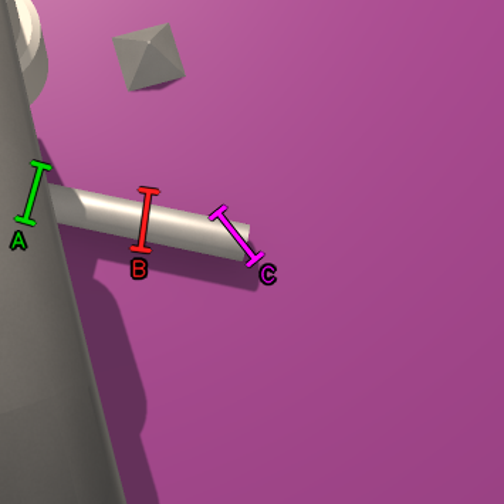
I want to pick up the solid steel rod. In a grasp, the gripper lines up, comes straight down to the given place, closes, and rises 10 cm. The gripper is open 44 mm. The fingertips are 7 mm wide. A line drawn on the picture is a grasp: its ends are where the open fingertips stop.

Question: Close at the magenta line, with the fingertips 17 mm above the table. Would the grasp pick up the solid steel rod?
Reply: No
